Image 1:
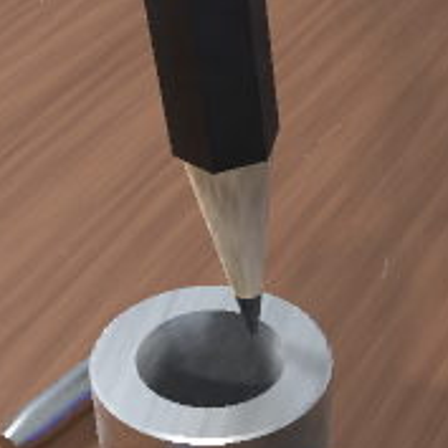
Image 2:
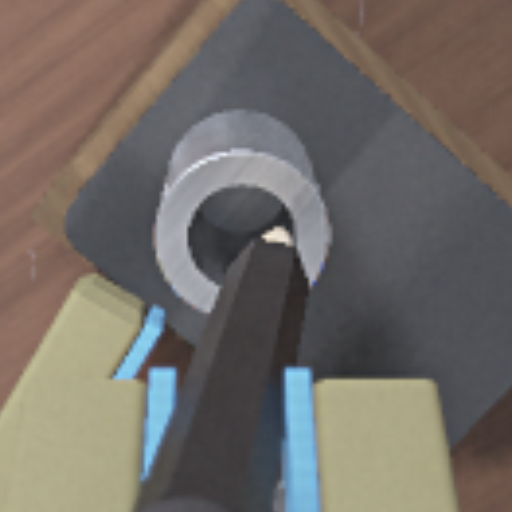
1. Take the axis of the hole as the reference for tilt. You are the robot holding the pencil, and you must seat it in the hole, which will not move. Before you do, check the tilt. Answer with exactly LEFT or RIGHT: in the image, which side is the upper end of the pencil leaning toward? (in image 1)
LEFT

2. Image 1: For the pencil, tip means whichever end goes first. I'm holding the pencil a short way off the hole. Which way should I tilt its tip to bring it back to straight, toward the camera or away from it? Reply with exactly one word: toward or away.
toward

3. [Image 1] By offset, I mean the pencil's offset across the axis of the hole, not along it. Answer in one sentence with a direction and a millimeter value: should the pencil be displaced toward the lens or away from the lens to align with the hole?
It should be displaced 3.9 mm toward the lens.

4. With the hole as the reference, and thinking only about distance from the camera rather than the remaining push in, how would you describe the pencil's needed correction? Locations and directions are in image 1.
Closer to the camera

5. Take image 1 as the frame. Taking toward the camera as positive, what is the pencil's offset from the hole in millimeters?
-3.9 mm

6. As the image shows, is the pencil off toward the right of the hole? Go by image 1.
Yes

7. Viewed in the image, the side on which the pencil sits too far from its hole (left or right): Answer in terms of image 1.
Right

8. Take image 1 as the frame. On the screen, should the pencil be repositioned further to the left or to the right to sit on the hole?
It should be repositioned further to the left.
